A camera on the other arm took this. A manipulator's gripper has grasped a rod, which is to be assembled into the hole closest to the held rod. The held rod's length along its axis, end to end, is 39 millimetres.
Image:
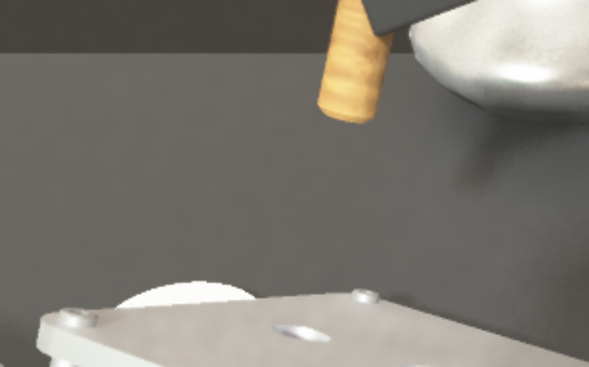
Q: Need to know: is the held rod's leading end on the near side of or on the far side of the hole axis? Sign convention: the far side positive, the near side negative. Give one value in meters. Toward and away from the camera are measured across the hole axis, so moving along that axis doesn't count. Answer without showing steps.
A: +0.0015
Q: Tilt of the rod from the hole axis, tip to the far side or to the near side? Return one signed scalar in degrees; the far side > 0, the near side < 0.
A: +8
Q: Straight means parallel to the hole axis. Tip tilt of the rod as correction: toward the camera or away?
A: As correction, the tip should be tilted 8° toward the camera.
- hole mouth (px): [300, 333]
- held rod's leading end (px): [345, 116]
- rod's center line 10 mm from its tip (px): [358, 55]
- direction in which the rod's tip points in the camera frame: [-0.23, 0.95, 0.23]
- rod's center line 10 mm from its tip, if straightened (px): [358, 54]
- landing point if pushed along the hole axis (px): [301, 331]
